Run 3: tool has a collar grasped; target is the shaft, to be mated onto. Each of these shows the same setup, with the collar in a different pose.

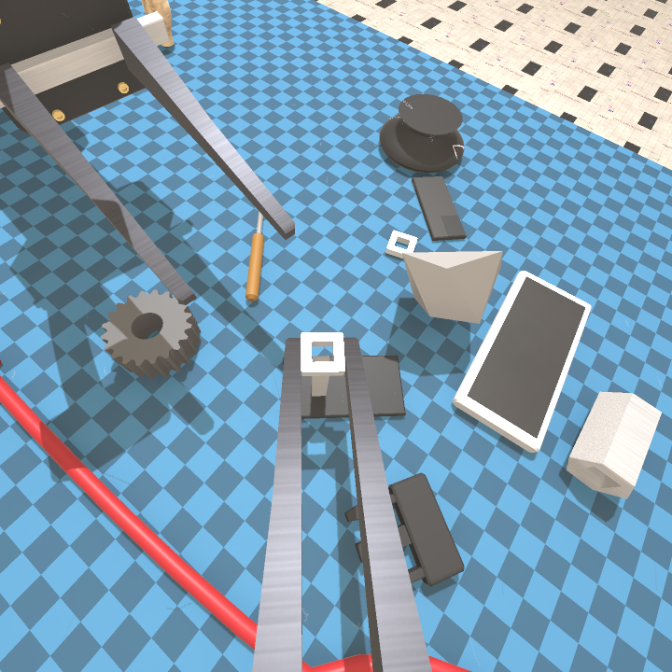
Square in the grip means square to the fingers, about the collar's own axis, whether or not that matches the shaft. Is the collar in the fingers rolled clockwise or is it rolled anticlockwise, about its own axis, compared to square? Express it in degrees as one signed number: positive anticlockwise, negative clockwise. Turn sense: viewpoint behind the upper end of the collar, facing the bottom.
0

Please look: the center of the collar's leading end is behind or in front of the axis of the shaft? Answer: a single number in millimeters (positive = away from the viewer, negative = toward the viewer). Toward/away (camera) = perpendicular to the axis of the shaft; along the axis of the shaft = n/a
0.0

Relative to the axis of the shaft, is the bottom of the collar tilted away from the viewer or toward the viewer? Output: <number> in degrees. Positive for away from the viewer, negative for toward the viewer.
0

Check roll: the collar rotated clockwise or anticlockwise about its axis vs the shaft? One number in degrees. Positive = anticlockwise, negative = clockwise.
0

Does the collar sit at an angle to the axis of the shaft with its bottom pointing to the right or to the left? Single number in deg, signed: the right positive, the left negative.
0
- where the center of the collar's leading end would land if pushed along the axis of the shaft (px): (321, 362)
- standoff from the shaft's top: 6.6 mm

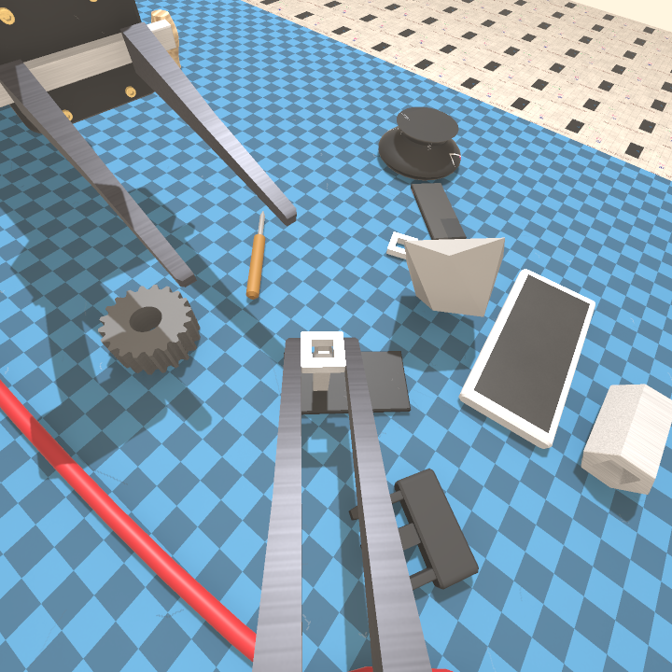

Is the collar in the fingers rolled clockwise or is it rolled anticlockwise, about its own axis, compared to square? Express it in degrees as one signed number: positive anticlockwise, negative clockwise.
0

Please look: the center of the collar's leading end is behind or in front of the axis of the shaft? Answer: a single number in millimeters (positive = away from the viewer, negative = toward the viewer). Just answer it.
-3.5

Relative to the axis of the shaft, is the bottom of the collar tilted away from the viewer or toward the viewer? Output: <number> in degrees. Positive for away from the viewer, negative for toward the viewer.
-6

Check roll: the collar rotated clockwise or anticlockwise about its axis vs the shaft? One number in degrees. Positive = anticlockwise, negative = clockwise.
0

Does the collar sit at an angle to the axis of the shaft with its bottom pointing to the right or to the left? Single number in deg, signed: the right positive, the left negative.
1
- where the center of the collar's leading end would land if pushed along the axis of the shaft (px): (322, 356)
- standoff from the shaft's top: 1.1 mm

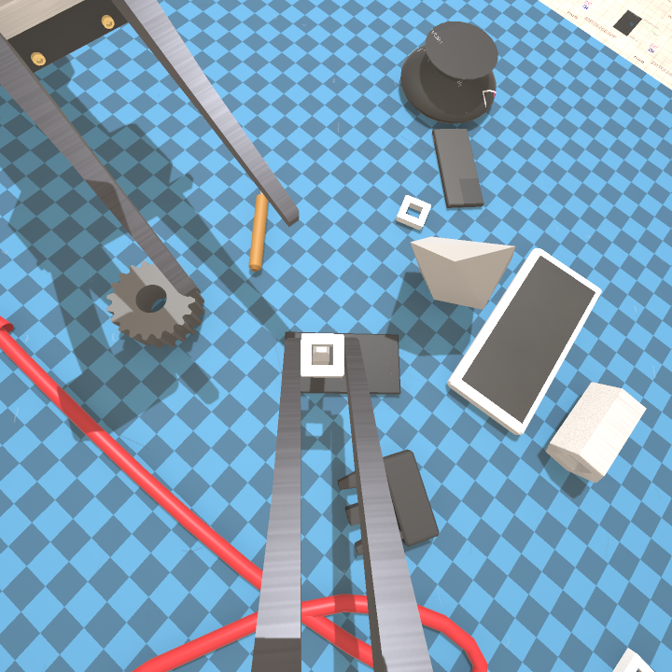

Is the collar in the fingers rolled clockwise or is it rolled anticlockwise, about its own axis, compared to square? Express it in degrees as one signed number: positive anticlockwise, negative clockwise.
-2

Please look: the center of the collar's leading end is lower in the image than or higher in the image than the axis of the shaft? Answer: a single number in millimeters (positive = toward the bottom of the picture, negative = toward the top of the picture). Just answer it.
3.5

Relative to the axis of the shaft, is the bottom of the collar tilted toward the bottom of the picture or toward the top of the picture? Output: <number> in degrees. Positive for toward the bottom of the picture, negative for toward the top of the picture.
0

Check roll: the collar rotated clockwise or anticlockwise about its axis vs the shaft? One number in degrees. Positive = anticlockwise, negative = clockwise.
0

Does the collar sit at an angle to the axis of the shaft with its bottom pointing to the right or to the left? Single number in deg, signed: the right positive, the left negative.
2
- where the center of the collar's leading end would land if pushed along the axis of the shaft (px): (321, 360)

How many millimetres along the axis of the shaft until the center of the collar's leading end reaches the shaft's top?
Can't tell exactly when looking along the axis: about 4 to 20 mm. A side view would settle it.

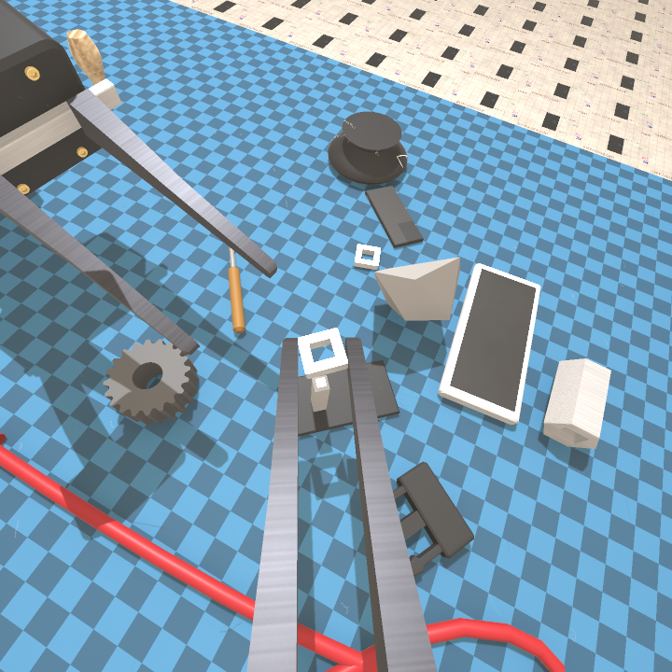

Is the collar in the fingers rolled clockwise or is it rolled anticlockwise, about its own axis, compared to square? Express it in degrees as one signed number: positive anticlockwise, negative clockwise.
11

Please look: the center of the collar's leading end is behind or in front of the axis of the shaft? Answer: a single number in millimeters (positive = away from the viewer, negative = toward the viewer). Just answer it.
2.0

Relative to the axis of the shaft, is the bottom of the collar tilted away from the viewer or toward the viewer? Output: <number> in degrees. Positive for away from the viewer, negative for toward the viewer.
-4

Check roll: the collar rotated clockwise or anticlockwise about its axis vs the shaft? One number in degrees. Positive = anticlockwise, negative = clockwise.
1

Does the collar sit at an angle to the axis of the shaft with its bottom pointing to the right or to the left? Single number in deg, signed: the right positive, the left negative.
9
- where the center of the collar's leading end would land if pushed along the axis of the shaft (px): (320, 378)
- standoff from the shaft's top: 26.2 mm

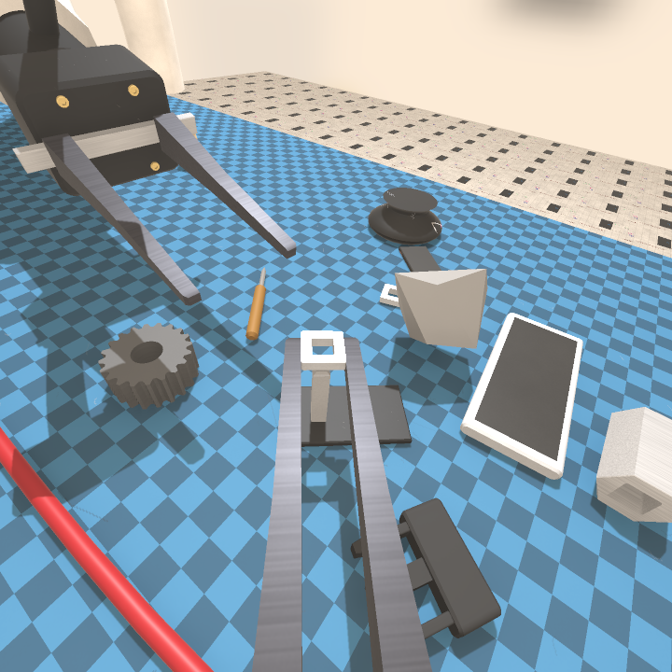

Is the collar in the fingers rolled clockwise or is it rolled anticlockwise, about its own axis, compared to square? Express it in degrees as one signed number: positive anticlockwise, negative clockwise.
0

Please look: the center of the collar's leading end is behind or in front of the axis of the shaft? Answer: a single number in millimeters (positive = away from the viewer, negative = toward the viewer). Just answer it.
0.1

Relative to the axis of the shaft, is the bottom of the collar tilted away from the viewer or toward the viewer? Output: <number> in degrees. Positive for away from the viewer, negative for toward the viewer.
0

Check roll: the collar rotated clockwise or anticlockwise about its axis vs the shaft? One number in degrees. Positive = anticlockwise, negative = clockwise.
0

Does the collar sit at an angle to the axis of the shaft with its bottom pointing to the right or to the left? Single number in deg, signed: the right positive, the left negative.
0
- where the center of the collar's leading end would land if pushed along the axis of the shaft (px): (321, 367)
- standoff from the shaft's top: 8.1 mm

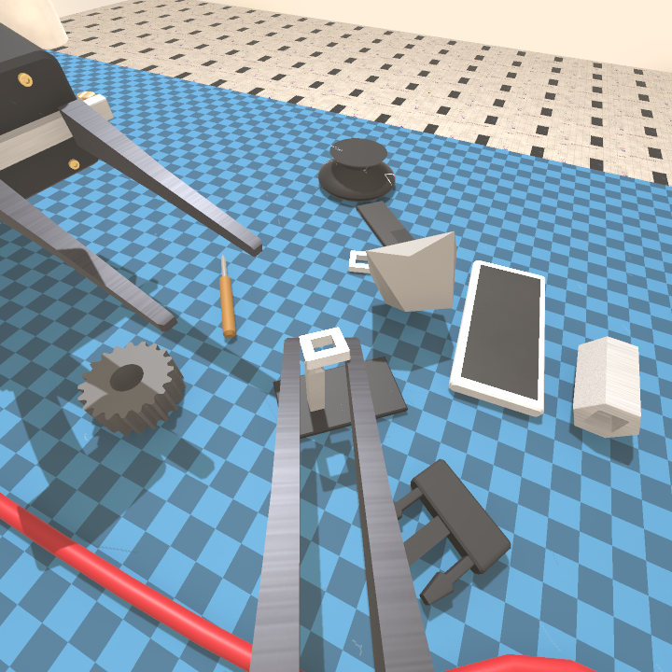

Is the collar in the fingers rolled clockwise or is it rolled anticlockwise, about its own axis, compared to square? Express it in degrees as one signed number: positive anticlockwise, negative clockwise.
10

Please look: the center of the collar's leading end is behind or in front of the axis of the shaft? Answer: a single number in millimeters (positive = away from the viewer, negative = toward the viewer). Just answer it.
-0.3

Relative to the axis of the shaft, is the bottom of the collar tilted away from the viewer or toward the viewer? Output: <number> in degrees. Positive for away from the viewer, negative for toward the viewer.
-17

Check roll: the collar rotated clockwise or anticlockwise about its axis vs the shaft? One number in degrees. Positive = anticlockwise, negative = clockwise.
-1

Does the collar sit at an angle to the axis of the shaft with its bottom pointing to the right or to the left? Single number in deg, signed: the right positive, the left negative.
7
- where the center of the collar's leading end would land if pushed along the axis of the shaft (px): (324, 364)
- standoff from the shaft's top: 9.1 mm

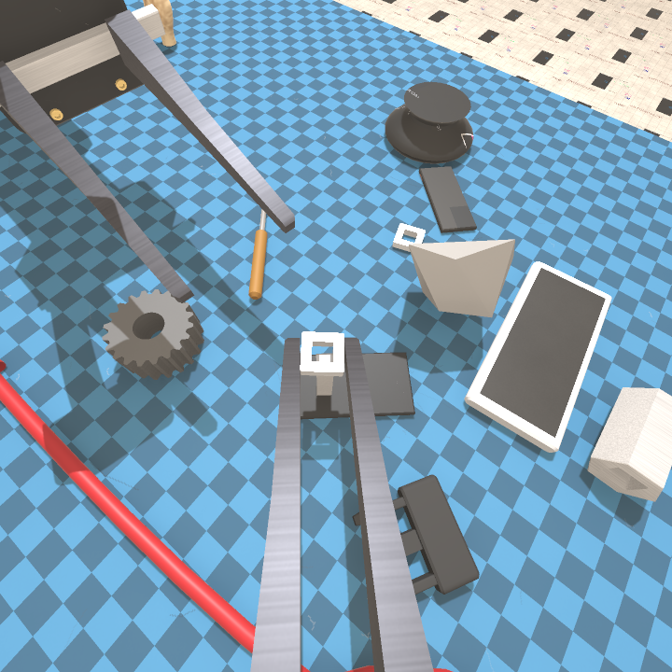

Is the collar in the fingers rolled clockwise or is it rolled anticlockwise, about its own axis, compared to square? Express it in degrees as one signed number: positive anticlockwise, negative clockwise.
-3

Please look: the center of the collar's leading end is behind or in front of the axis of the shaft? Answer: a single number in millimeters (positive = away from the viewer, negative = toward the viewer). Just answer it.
1.5

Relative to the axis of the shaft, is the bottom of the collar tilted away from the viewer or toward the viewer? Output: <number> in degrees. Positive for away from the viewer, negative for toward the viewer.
0

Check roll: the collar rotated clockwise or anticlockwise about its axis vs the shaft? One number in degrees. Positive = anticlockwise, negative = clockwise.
-3

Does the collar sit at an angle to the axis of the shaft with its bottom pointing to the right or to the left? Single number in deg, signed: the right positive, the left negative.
-2
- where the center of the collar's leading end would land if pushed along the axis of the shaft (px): (322, 356)
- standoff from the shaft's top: 0.5 mm

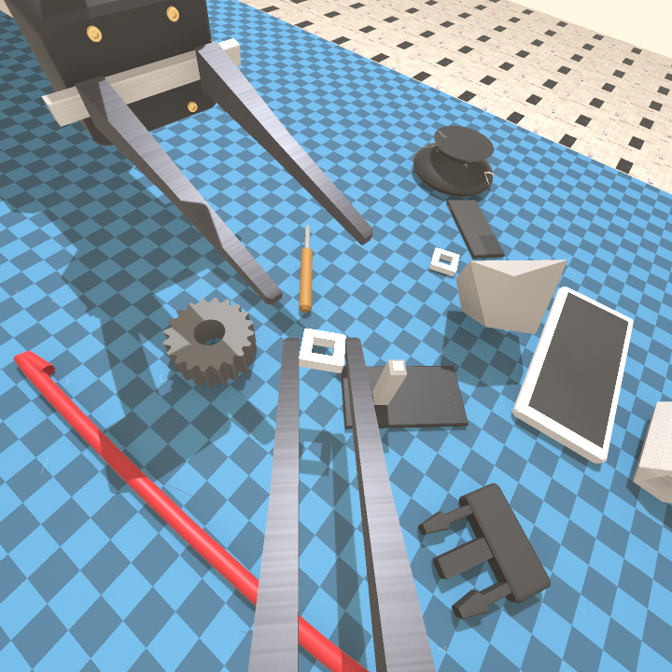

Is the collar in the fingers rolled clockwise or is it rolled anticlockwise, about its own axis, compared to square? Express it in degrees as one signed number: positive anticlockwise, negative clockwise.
-8

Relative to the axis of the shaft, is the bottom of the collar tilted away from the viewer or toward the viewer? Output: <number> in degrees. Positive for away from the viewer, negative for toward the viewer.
-14

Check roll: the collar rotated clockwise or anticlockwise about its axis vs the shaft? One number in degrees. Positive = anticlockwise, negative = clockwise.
-9
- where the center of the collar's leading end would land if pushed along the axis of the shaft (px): (320, 360)
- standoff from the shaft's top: 5.1 mm
